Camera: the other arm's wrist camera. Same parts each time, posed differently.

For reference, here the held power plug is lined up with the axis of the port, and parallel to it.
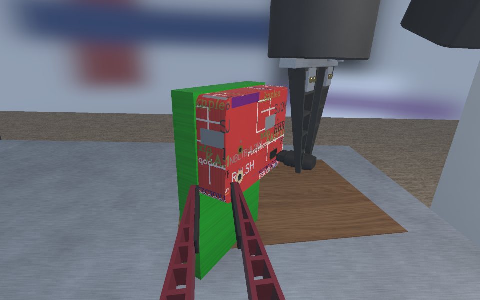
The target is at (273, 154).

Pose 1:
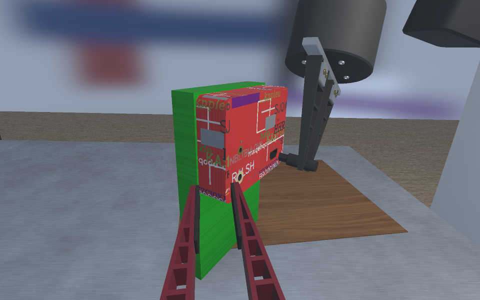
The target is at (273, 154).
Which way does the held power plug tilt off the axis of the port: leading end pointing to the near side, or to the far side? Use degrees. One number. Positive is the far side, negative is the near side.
-3
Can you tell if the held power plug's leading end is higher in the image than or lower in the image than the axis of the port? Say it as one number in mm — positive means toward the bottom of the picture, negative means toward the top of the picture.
1

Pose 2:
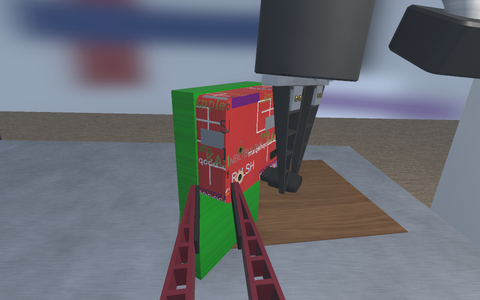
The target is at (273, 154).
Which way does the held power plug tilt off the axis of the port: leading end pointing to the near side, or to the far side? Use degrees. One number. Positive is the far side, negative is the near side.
0
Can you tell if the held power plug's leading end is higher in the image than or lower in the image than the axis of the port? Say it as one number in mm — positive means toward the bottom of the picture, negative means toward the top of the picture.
21

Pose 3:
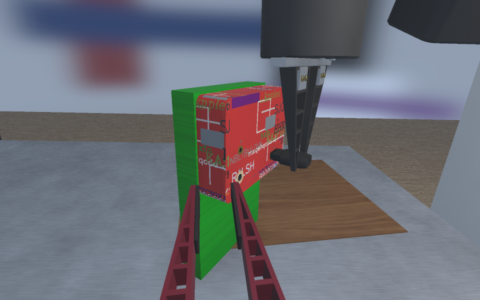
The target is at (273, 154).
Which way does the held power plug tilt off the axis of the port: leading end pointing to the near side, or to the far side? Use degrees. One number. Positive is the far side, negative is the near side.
0
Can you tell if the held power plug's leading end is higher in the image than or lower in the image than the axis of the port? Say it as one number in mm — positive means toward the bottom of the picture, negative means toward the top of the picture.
0

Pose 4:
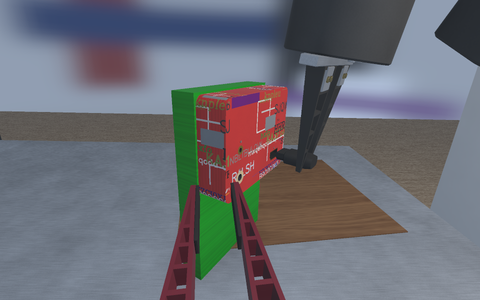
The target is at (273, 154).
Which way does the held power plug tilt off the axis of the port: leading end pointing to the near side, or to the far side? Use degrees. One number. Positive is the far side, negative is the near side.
3
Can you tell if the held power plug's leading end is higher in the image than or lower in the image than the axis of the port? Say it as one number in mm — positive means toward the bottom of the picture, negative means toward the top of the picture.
-2

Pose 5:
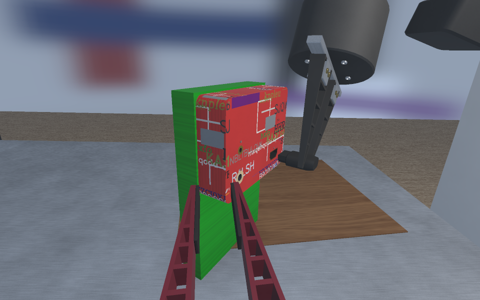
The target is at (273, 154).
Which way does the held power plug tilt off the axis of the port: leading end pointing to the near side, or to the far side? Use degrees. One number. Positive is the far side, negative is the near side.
0
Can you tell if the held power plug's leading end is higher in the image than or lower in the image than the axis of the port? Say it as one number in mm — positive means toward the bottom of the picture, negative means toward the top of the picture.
0

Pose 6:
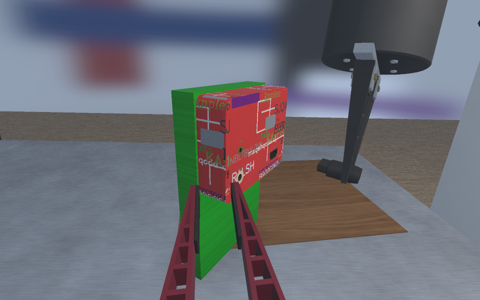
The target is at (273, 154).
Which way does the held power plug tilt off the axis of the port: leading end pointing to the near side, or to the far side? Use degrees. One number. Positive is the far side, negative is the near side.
-1
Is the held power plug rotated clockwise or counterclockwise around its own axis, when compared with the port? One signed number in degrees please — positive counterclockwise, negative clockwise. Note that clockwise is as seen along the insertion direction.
2

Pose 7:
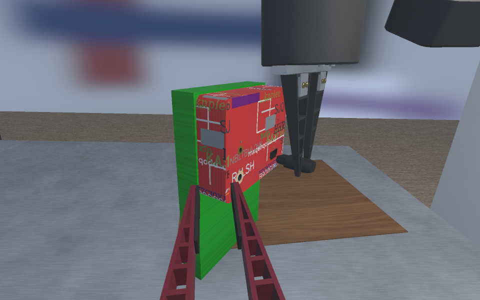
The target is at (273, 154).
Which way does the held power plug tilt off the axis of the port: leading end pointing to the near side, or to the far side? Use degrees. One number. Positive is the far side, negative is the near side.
2
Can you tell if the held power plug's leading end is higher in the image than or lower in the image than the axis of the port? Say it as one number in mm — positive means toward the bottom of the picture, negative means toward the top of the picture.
3
